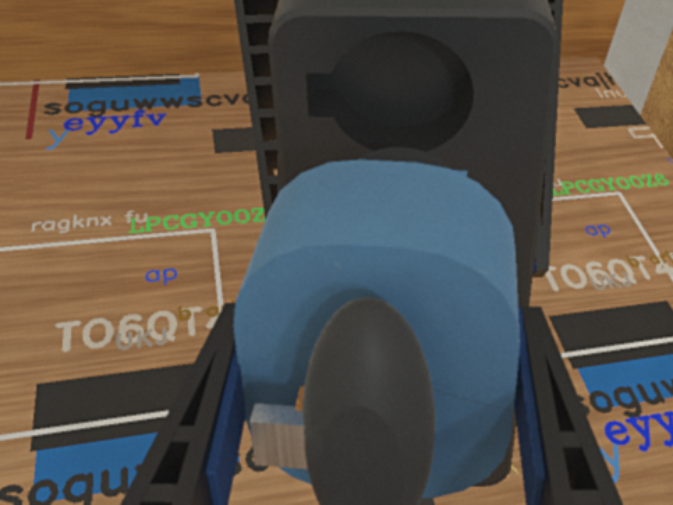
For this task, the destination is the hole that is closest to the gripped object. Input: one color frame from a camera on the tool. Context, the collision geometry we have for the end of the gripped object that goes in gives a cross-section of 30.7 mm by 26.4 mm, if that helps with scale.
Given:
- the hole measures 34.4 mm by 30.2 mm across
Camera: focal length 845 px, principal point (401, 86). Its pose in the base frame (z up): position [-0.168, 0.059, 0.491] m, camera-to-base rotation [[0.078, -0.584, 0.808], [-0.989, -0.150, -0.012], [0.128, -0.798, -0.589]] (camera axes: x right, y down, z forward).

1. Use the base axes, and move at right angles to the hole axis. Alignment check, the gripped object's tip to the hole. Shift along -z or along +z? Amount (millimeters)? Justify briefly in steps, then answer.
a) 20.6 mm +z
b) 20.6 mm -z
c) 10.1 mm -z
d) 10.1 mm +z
Move right ≈ -0.8 mm, along [0.06, -0.99, 0.11]
Move to the far side ≈ -10.3 mm, along [-0.08, -0.11, -0.99]
z: -0.8 × 0.11 + -10.3 × -0.99 = 10.1 mm
Final answer: d

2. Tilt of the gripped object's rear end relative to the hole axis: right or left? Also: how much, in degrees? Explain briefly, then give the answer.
Tip at (401, 202)
50 mm back along its center line: (370, 418)
If it were straight, that would be at (396, 431)
The difference has a component of 26.7 px left
At about 7.17 px/mm, that's 26.7 / 7.17 = 3.7 mm
Its rear end leans asin(3.7 / 50) = 4° that way, so its tip points right
Final answer: left, 4 degrees

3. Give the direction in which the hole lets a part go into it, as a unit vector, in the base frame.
[1.00, 0.05, -0.08]

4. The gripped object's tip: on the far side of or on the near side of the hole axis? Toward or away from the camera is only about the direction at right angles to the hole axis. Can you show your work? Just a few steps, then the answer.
Tip at (401, 202), hole at (400, 96)
Gap along the axis ≈ 21.8 mm
Pushed straight in, it lands at (403, 137)
Its miss has a component of 40.9 px to the far side
Scale that way ≈ 3.99 px/mm
Offset = 40.9 / 3.99 = 10.3 mm
Final answer: far side

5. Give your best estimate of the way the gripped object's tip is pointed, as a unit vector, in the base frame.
[0.99, -0.03, -0.13]

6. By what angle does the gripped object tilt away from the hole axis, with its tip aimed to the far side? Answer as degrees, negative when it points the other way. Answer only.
3

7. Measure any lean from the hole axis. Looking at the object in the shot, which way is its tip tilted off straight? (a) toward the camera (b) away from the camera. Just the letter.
b
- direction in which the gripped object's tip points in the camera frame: [0.09, -0.48, 0.88]
